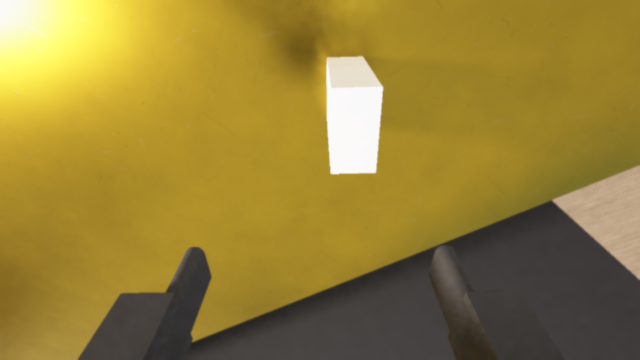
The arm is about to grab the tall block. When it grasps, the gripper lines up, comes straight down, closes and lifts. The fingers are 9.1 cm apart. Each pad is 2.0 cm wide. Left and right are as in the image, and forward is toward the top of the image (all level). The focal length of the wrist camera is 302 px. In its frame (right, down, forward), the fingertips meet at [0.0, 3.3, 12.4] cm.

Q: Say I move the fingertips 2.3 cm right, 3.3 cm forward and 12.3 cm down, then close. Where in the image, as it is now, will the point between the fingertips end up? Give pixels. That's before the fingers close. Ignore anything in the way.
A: [351, 93]

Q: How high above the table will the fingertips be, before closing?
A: 6.1 cm

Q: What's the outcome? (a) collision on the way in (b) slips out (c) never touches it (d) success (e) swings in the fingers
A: d
